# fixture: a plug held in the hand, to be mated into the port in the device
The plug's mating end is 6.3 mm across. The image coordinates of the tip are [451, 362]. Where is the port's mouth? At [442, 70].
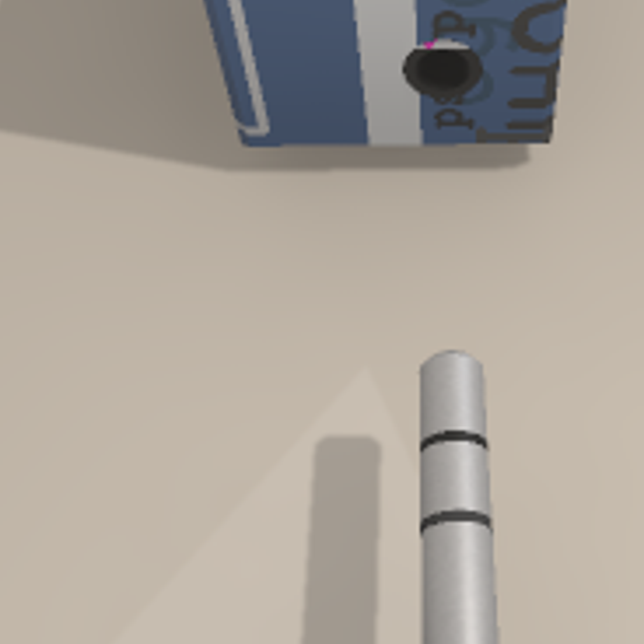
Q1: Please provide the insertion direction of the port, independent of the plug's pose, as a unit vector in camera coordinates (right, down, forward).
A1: [-0.02, -0.80, 0.60]
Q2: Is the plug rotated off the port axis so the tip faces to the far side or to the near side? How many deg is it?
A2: Far side, 1 degree
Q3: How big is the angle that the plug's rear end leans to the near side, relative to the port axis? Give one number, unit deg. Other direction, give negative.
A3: 1
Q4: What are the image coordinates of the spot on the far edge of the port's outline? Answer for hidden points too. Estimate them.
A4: [443, 90]
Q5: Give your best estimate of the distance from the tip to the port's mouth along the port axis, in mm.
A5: 41 mm
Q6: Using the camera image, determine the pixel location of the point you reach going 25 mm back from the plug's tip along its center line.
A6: [459, 622]
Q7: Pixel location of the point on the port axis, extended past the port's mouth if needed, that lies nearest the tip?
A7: [444, 362]
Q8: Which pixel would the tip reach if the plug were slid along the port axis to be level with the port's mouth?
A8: [447, 70]
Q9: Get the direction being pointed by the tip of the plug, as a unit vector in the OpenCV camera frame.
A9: [-0.04, -0.79, 0.61]
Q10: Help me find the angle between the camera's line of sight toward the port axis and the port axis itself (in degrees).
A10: 44 degrees
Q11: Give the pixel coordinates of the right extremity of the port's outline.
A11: [470, 69]
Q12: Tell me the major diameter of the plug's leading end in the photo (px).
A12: 44 px
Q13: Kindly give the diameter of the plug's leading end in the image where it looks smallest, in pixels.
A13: 22 px
